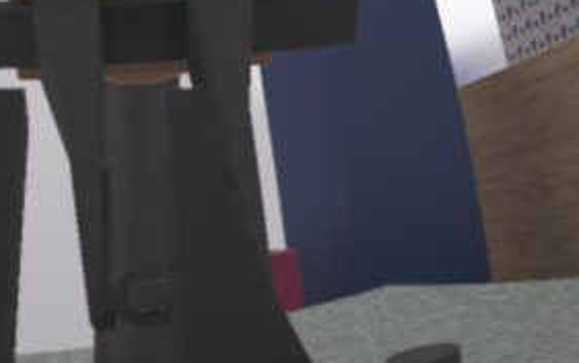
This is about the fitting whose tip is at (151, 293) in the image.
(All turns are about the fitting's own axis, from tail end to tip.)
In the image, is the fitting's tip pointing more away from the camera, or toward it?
Toward
